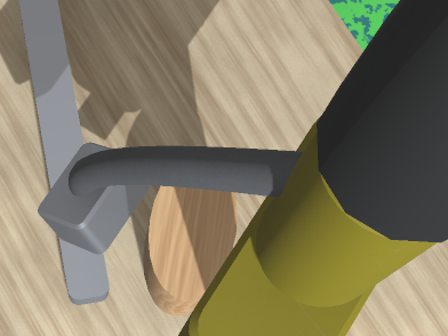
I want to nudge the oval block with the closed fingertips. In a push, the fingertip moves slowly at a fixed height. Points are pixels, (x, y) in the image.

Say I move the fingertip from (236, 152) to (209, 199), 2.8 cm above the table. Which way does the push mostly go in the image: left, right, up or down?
down

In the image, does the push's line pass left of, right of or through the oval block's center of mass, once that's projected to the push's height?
Through it

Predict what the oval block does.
It slides along with almost no turn.
